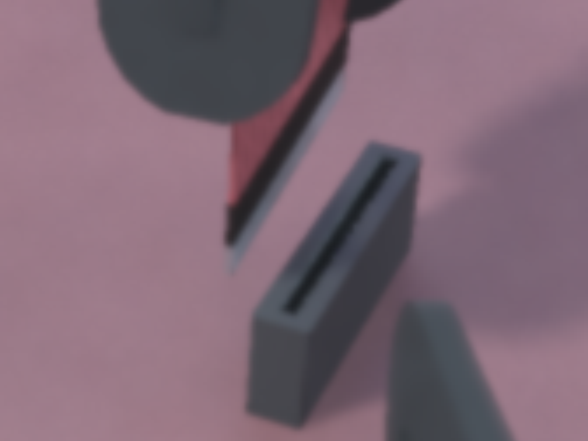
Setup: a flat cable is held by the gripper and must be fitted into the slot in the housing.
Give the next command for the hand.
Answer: Tilt the flat cable's back end 13° farther from the camera, pivoting on its lower end. Shift the flat cable 5.8 mm right and 2.2 mm closer to the camera. Then push it straight in.
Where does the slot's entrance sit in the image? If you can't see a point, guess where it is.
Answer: x=341, y=230
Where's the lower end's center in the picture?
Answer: x=286, y=177
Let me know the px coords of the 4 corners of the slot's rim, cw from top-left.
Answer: x=382, y=155, x=396, y=159, x=295, y=313, x=280, y=308
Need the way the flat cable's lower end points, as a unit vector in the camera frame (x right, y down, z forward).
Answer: [0.01, 0.66, 0.75]
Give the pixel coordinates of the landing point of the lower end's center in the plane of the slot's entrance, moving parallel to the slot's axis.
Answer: x=283, y=211
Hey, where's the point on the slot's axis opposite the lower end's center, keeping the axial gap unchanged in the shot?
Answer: x=344, y=195
